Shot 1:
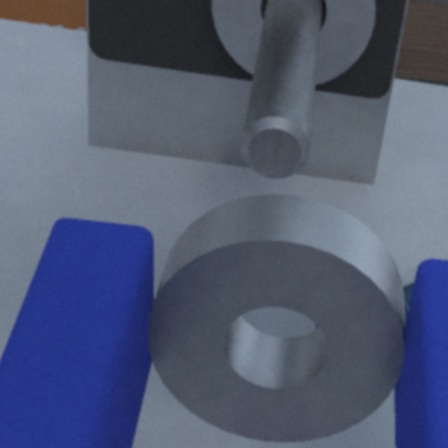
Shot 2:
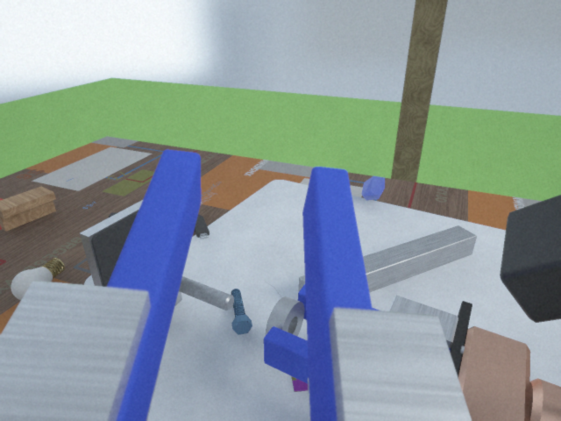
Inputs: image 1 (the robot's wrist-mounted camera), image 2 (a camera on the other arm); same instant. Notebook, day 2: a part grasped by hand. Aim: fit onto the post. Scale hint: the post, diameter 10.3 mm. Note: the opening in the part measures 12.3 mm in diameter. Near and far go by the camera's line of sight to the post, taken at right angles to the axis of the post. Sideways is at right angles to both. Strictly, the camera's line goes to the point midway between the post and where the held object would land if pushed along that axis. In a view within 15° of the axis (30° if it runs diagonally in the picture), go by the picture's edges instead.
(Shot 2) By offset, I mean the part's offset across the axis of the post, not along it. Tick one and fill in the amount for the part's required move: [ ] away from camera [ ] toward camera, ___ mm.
Toward camera, 3.7 mm

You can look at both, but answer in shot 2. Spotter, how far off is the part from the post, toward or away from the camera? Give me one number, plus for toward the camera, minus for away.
-3.7 mm

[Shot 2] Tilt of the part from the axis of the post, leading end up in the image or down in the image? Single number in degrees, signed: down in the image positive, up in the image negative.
-1

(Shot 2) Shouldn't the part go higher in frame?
No

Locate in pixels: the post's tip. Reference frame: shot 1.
[274, 152]

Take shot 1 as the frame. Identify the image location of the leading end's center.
[283, 298]

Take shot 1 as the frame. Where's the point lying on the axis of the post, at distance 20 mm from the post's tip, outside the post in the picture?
[264, 226]

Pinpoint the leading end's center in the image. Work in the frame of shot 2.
[278, 320]

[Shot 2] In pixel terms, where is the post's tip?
[230, 303]

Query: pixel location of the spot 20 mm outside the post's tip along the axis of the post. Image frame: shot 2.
[257, 314]

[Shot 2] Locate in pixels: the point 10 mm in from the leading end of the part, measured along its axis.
[292, 326]

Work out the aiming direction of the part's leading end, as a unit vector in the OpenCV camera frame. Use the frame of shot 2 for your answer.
[-0.86, -0.23, 0.45]

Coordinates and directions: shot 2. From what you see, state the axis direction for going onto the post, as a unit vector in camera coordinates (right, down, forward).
[-0.87, -0.23, 0.43]

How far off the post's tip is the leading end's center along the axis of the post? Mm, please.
33.1 mm

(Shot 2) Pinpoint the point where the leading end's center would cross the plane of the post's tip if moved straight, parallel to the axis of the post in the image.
[233, 302]

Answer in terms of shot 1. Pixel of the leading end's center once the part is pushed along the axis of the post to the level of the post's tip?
[296, 166]

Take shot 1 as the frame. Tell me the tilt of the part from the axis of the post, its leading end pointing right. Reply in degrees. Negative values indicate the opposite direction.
1
